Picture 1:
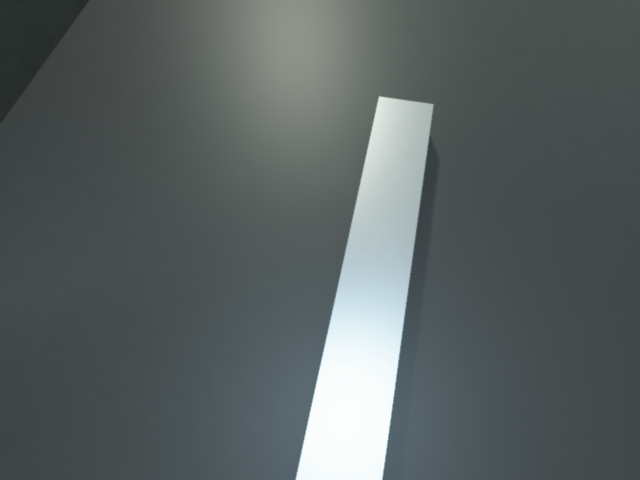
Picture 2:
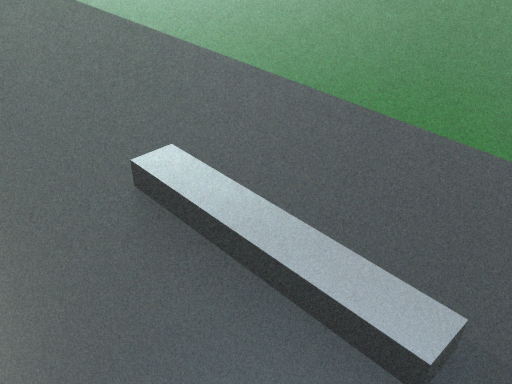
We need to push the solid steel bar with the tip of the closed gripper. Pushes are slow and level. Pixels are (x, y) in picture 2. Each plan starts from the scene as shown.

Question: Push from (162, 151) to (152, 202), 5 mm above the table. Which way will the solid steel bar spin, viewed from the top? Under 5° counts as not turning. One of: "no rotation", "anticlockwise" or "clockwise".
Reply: anticlockwise

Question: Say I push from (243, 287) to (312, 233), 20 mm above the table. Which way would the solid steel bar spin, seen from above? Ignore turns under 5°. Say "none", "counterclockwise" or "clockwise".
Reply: counterclockwise
